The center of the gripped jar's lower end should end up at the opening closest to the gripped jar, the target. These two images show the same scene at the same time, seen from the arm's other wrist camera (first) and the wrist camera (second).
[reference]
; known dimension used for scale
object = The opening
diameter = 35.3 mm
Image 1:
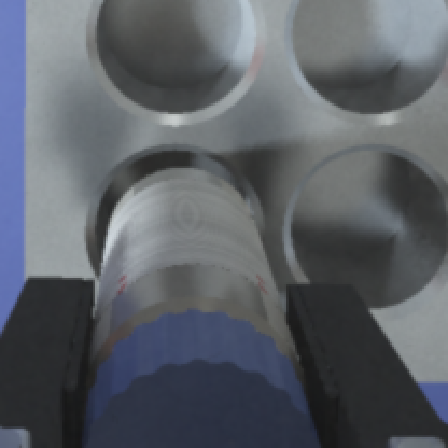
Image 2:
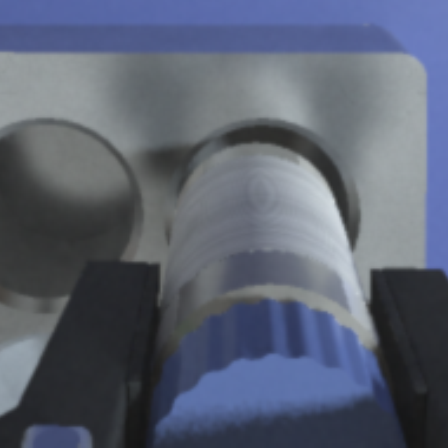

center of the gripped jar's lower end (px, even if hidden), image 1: (181, 238)
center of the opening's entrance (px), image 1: (175, 233)
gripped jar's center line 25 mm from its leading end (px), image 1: (186, 295)
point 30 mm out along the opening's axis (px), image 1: (179, 301)
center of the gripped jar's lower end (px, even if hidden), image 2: (255, 220)
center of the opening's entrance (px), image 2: (262, 216)
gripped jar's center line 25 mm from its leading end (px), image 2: (260, 282)
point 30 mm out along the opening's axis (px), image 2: (269, 292)
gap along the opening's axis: 2.3 mm
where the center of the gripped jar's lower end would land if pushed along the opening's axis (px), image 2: (255, 215)
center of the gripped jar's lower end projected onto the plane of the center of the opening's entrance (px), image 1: (181, 234)

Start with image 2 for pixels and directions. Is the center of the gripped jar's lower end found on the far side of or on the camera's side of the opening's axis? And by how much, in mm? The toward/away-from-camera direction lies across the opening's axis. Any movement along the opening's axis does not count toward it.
0.2 mm to the camera's side
